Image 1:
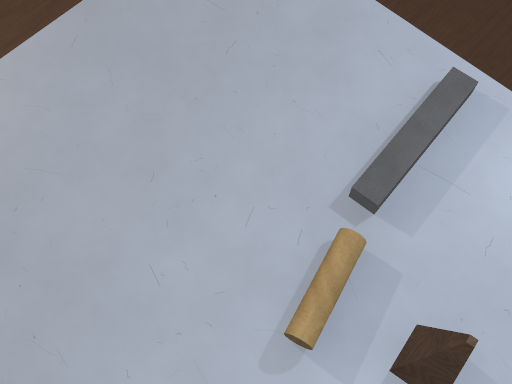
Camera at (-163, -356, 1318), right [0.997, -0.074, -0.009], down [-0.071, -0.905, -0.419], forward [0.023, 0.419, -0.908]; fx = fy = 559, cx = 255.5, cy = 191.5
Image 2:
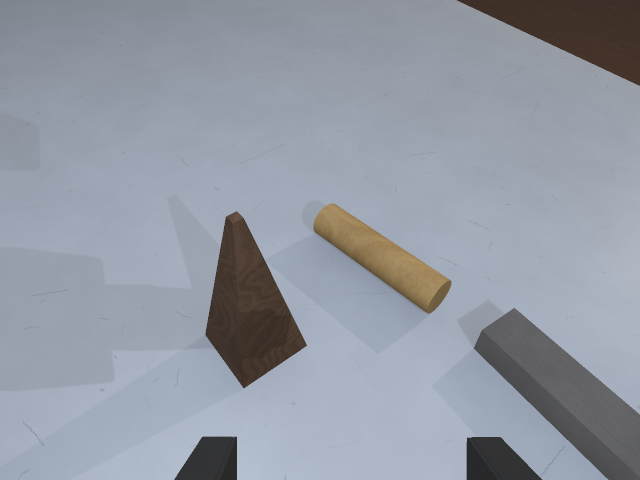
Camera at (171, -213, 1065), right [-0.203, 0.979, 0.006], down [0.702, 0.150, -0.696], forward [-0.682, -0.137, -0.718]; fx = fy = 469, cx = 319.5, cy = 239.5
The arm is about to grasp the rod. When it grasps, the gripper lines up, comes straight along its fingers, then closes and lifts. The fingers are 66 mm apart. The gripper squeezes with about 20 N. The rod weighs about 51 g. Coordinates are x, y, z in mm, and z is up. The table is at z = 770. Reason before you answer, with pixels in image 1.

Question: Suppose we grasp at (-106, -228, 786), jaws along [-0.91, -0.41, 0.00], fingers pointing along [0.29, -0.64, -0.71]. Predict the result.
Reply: Open fingertips: (280, 315) and (339, 282)
Their height above the table: 16 mm
Way in: a finger hits the rod at (335, 252).
Answer: A finger hits the rod on the way in.
